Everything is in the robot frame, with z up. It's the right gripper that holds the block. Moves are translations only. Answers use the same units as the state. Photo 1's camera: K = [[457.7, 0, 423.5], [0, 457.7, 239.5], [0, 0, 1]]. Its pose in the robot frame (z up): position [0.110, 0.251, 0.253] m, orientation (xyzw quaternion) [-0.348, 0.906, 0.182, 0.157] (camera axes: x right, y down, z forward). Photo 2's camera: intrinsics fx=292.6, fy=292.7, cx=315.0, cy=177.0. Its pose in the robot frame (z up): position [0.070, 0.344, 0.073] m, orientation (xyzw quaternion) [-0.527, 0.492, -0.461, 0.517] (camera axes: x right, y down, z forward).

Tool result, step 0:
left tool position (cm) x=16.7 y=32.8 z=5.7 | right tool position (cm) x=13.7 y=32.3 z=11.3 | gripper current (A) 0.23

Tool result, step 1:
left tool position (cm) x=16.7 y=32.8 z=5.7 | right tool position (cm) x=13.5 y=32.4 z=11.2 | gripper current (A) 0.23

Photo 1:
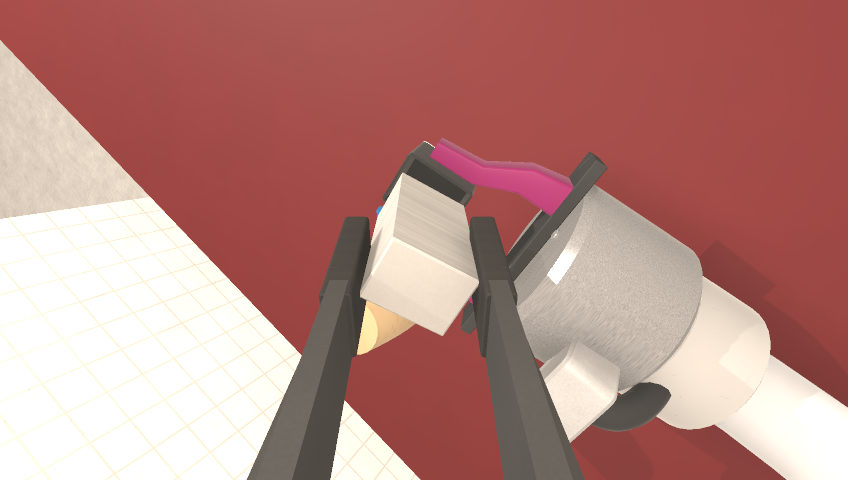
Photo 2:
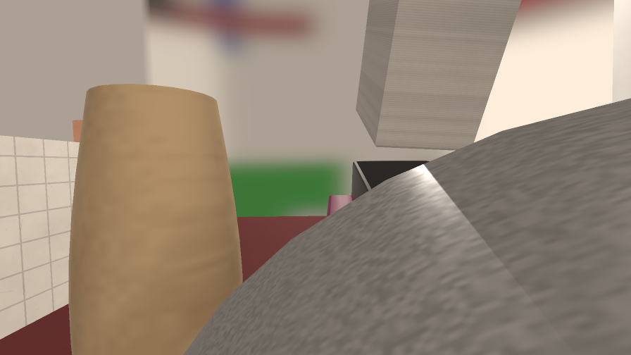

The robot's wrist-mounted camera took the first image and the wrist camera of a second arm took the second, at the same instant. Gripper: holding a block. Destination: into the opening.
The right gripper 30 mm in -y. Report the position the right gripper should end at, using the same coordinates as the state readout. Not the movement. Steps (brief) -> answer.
Now at x=13.5 y=32.4 z=11.2
Move by x=0.0 y=-3.0 z=0.0
x: 13.5 + 0.0 = 13.5
y: 32.4 - 3.0 = 29.4
z: 11.2 + 0.0 = 11.2
=> x=13.5 y=29.4 z=11.2
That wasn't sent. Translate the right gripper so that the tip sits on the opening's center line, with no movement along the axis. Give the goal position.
x=13.6 y=32.2 z=11.2
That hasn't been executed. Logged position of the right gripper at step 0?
x=13.7 y=32.3 z=11.3
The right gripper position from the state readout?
x=13.5 y=32.4 z=11.2
